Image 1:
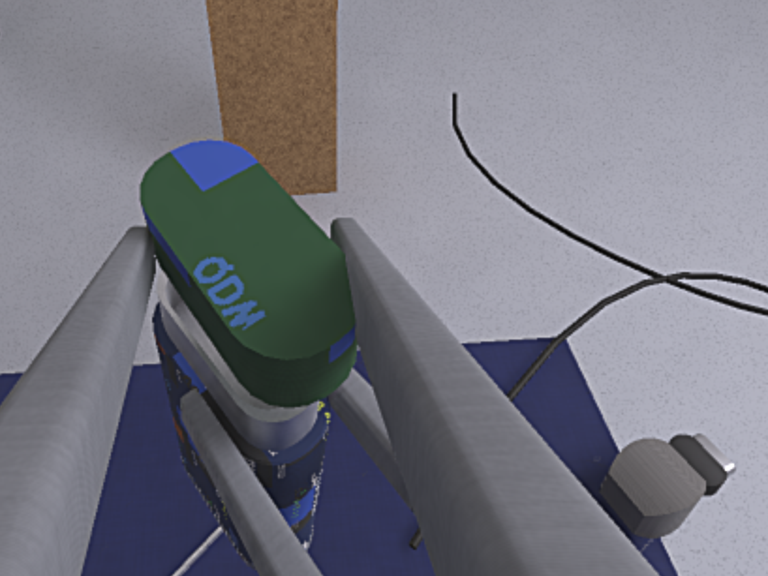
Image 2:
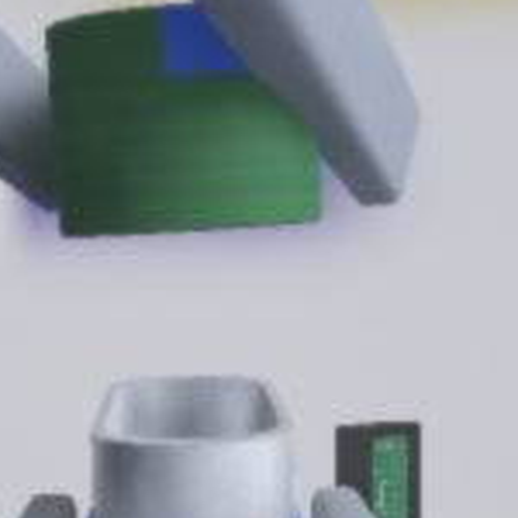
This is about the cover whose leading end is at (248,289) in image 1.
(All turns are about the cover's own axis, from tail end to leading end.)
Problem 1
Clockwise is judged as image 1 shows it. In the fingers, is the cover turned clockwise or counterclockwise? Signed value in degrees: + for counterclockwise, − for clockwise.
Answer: 31
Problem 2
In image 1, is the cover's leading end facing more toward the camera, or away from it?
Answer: away
